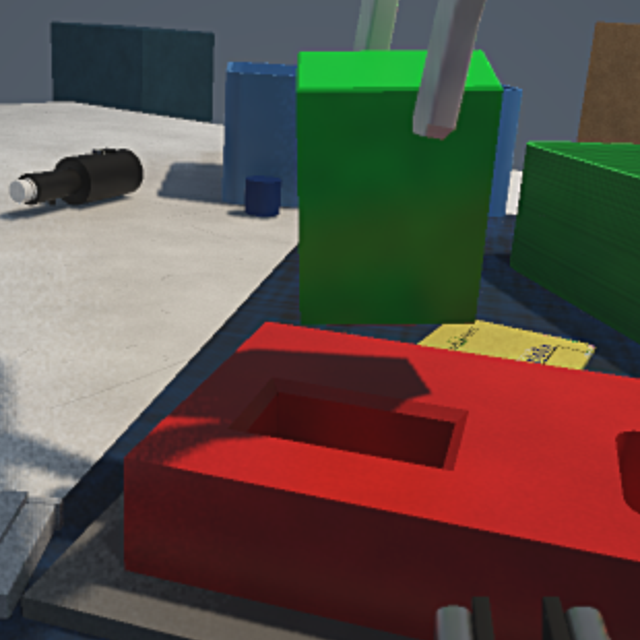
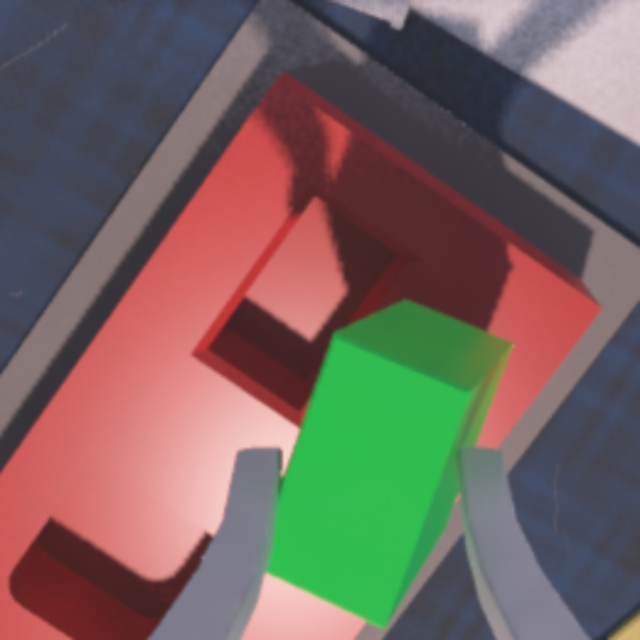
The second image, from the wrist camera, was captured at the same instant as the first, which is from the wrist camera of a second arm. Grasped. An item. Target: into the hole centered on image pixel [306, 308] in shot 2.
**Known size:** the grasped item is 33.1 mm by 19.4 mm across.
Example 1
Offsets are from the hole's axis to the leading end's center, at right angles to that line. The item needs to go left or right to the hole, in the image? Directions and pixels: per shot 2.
Left

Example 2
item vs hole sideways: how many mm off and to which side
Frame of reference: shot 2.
20.9 mm, right

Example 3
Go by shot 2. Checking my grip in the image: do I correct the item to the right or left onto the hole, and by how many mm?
Left, 20.9 mm

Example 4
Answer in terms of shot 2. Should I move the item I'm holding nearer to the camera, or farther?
I should move it nearer.

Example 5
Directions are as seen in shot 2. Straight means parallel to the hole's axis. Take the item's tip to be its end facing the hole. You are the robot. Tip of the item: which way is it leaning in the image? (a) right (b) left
a

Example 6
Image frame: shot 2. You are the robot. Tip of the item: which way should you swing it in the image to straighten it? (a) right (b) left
b

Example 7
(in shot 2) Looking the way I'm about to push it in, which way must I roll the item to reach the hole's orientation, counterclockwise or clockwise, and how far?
Clockwise, 16°.

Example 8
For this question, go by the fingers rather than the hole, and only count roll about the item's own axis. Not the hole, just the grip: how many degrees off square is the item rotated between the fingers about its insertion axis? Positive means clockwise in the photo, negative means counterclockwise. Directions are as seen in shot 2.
20°

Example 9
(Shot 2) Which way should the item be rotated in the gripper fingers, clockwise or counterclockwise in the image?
Counterclockwise

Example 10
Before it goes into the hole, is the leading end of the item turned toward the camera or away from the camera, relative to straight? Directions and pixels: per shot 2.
away
